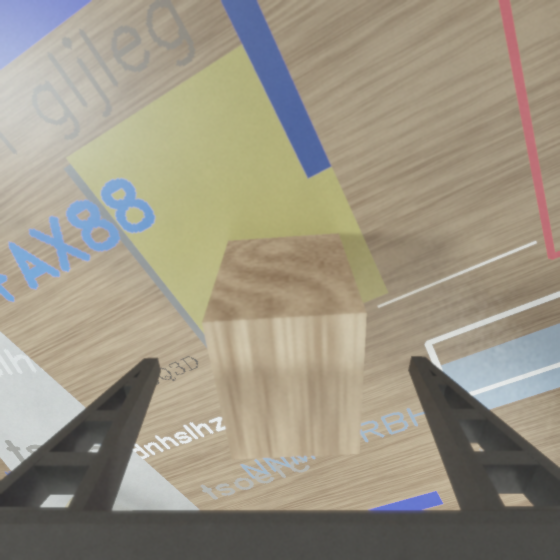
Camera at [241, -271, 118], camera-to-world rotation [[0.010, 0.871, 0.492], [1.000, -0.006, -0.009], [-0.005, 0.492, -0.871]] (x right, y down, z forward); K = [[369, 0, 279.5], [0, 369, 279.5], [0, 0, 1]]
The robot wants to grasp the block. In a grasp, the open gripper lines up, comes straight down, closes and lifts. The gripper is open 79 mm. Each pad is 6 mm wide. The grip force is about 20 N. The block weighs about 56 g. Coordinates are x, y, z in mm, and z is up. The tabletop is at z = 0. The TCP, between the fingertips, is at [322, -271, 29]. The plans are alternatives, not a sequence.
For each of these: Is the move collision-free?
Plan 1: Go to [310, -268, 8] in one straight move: Yes
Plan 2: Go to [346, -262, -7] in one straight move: No
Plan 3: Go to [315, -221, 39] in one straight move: No
